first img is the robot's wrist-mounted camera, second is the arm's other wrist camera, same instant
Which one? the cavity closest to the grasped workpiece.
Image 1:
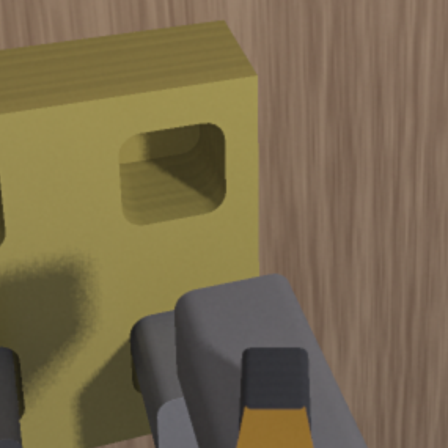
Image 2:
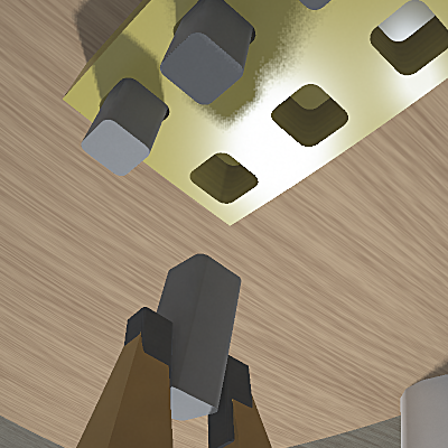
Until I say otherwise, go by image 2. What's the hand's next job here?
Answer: It's lined up and straight, so slide it straight in.
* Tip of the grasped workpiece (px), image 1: x=233, y=329
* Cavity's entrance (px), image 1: x=173, y=174
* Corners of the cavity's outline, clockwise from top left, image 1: x=117, y=136, x=224, y=119, x=226, y=209, x=123, y=229
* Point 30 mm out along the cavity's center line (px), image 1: x=214, y=280
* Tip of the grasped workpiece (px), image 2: x=204, y=276
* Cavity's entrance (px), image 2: x=223, y=179
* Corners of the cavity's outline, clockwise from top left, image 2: x=184, y=176, x=221, y=148, x=263, y=181, x=225, y=206
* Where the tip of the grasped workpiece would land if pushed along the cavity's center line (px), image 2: x=225, y=180
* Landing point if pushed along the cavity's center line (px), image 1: x=172, y=170
